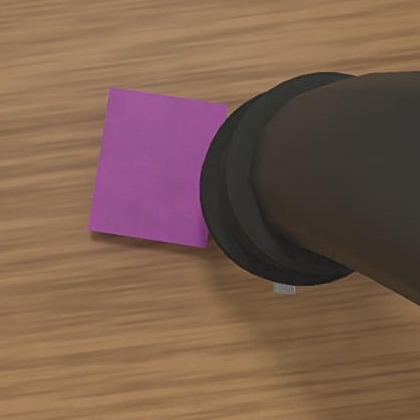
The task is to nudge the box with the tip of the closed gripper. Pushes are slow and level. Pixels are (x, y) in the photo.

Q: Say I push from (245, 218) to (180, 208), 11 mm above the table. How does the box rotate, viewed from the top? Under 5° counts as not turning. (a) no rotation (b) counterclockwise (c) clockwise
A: c
